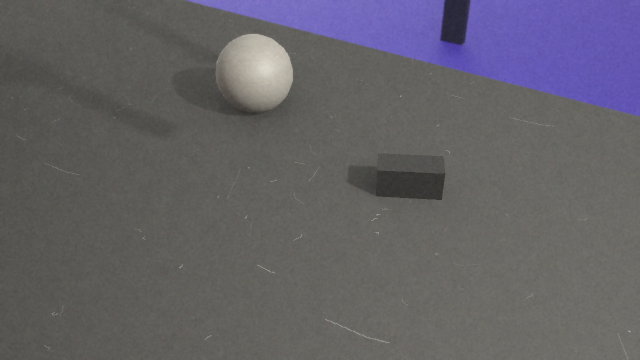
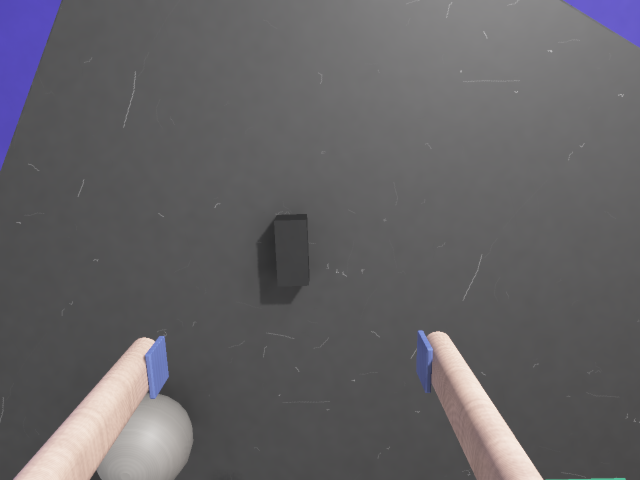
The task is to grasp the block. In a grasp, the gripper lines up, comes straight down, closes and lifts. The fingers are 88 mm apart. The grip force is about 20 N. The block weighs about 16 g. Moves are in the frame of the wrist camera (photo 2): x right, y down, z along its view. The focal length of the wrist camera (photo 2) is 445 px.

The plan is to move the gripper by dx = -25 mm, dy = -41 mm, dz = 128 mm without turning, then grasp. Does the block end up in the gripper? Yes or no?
Yes

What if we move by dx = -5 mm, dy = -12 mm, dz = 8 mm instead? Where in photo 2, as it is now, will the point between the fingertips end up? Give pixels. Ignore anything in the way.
[279, 314]

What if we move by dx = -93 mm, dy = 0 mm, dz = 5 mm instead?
[36, 350]

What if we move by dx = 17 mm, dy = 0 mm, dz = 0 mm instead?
[341, 353]

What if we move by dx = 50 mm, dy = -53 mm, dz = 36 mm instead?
[411, 209]

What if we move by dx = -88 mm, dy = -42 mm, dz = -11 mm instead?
[22, 234]

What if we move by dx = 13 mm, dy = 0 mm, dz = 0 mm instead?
[328, 353]

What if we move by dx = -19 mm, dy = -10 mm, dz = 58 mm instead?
[260, 302]

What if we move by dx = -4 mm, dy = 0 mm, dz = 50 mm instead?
[289, 325]
